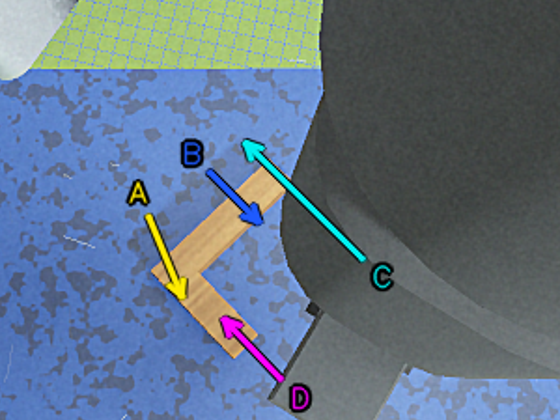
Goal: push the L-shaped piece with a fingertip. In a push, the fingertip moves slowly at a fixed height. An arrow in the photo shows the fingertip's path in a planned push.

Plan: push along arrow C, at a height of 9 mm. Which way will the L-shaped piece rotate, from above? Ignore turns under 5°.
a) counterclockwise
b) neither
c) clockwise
a
